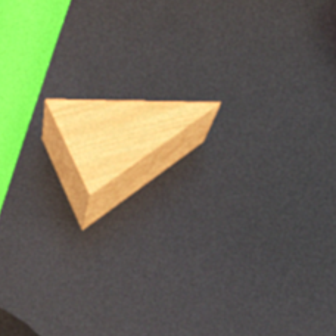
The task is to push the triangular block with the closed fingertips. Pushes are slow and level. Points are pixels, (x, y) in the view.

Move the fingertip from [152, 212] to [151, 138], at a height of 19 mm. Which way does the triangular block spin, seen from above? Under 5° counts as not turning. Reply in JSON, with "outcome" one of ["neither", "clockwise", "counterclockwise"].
{"outcome": "counterclockwise"}
